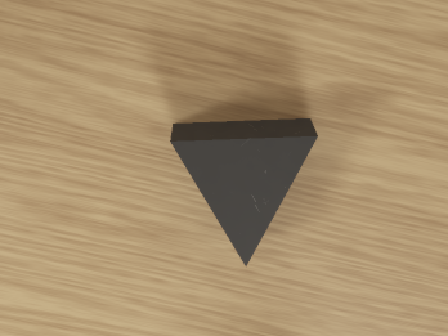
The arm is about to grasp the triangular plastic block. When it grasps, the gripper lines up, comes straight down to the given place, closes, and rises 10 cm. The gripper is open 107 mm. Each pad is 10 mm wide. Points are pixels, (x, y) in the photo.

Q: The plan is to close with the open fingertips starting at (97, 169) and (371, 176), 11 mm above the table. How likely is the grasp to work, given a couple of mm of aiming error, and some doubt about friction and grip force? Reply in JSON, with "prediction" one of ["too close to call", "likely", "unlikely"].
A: {"prediction": "too close to call"}
